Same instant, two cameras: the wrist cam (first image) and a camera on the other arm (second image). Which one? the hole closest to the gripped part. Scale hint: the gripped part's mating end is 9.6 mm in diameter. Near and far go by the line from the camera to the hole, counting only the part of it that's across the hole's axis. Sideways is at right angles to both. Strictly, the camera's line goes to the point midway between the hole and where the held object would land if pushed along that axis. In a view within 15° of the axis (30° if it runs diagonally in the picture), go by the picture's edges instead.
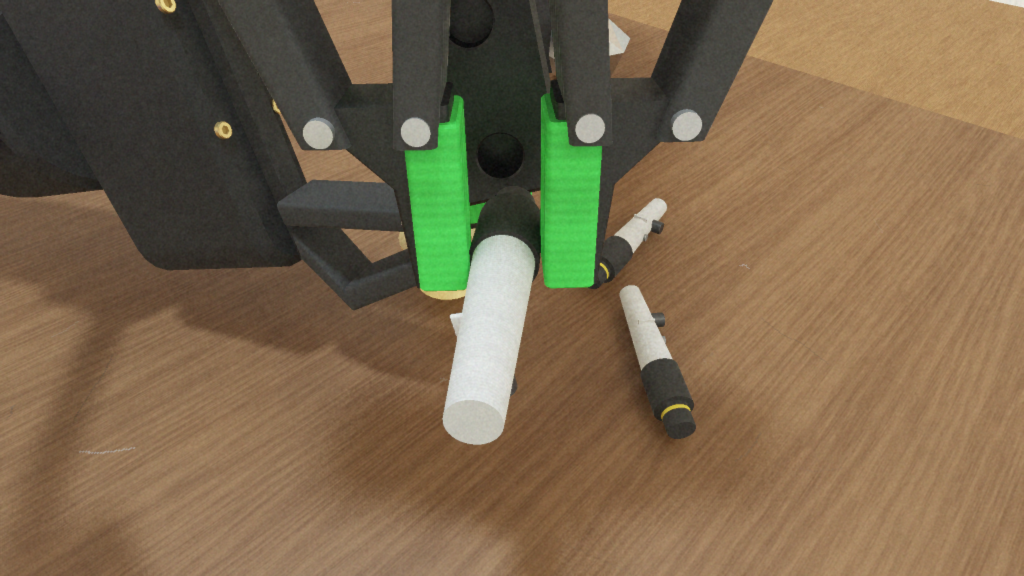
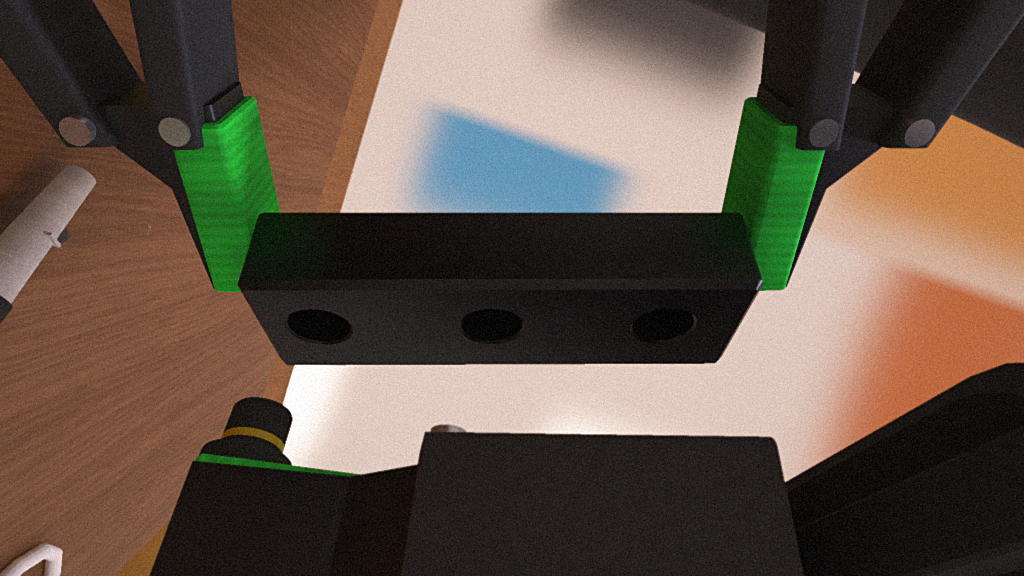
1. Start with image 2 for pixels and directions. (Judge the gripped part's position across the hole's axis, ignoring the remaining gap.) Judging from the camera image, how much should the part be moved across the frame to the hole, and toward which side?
6 mm toward the right
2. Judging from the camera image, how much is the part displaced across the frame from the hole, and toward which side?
6 mm toward the left
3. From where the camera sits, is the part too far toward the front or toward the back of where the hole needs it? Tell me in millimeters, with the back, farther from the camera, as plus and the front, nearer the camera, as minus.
+4 mm
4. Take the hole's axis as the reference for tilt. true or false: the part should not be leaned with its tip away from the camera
true
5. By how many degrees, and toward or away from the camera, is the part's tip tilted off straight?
5.1 degrees, away from the camera.
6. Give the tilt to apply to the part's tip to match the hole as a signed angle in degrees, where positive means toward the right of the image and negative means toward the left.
-5.0°
